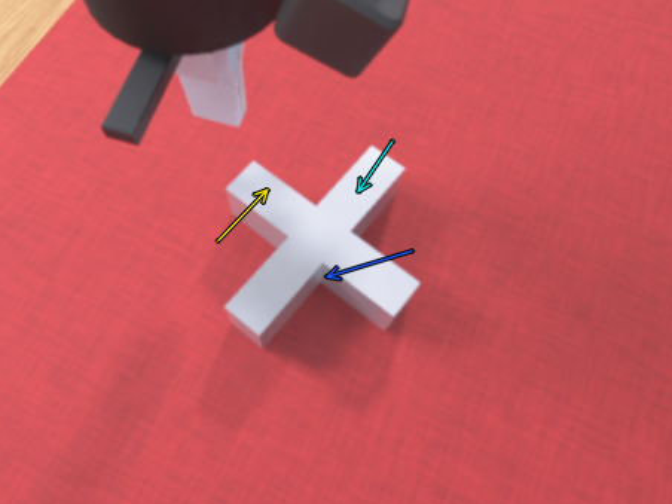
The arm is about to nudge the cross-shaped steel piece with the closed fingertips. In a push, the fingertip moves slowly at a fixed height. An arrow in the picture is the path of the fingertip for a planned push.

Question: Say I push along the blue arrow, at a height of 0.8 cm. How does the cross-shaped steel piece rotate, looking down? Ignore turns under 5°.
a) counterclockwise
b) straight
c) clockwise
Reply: c
